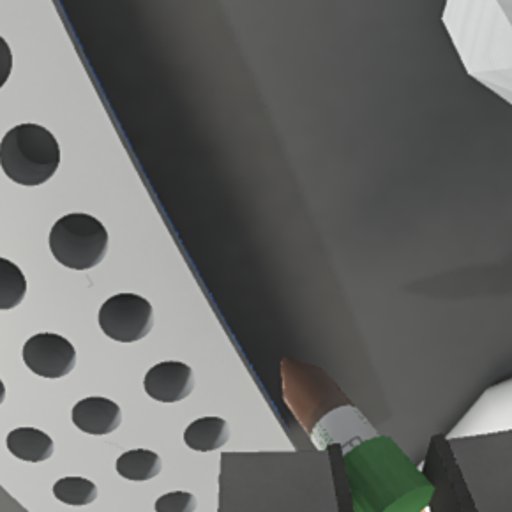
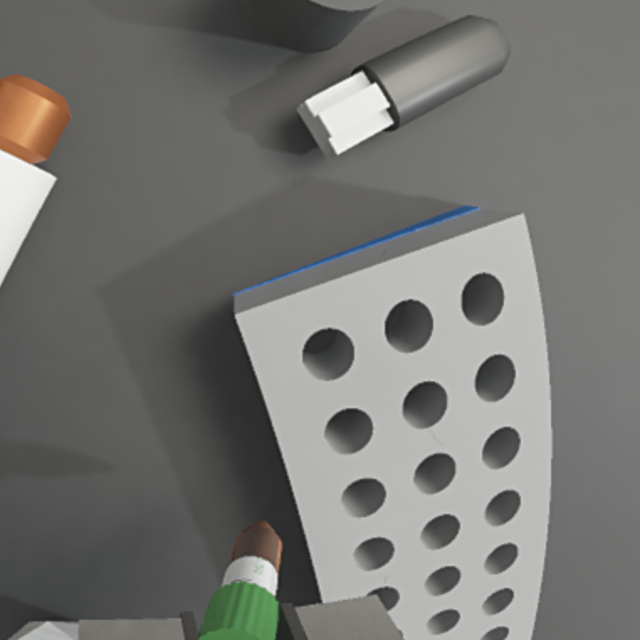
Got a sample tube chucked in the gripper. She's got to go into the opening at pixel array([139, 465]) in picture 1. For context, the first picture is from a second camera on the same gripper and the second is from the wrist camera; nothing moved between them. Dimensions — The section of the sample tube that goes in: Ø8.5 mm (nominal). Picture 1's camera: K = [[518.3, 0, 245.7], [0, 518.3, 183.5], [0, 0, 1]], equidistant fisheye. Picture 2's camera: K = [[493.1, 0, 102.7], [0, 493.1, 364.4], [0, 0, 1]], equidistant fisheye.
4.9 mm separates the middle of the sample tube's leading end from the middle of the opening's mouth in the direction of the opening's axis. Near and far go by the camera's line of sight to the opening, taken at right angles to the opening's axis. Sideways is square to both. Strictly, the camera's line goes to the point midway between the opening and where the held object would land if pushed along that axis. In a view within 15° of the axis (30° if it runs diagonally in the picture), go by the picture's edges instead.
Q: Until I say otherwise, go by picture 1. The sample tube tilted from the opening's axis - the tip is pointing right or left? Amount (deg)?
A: 6.7° left
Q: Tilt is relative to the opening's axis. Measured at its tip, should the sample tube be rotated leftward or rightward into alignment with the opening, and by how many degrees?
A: Rightward, 6.7°
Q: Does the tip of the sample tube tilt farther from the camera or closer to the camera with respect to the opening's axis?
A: closer
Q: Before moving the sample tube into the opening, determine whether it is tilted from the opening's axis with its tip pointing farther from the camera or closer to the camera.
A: closer
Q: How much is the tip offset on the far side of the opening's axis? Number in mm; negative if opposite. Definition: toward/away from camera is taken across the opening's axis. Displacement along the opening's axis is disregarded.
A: -20
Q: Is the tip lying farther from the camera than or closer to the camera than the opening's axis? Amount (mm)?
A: 20 mm closer
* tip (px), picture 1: [286, 360]
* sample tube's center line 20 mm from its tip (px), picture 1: [343, 436]
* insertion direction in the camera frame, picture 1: [-0.25, -0.25, 0.94]
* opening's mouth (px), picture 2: [425, 405]
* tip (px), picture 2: [262, 525]
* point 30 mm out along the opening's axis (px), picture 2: [491, 492]
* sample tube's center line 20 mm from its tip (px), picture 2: [249, 586]
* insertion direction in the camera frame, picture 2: [0.25, -0.32, 0.91]
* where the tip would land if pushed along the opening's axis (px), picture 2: [261, 510]
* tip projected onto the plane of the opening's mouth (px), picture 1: [278, 346]
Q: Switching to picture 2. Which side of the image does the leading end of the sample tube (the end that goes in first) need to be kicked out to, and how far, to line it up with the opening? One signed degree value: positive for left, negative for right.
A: 4.0°
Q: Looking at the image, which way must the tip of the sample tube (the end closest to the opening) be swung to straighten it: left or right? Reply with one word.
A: left
